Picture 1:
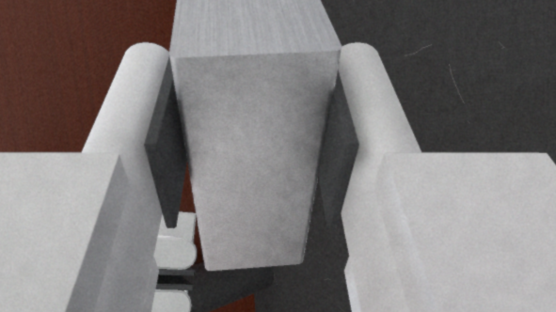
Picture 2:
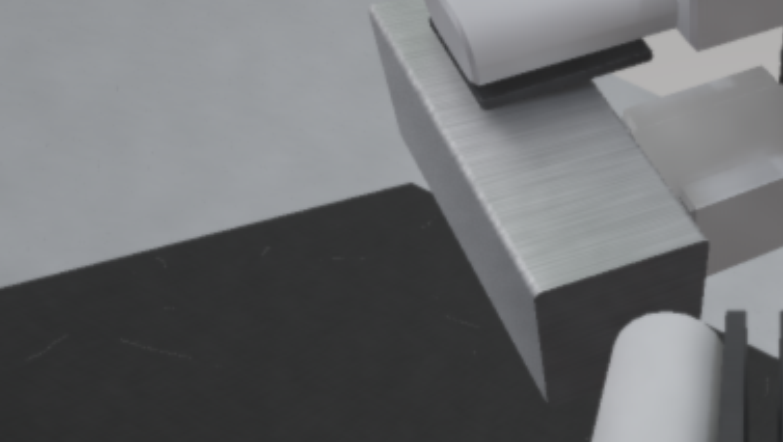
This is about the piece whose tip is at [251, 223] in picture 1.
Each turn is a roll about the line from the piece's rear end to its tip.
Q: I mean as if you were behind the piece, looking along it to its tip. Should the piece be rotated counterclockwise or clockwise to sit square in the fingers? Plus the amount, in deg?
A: 4° clockwise
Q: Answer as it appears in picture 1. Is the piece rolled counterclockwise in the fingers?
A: yes
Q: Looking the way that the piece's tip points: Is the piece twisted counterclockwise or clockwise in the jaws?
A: counterclockwise
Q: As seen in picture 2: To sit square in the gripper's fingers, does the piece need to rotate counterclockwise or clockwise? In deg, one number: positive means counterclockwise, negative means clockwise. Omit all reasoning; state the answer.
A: +4
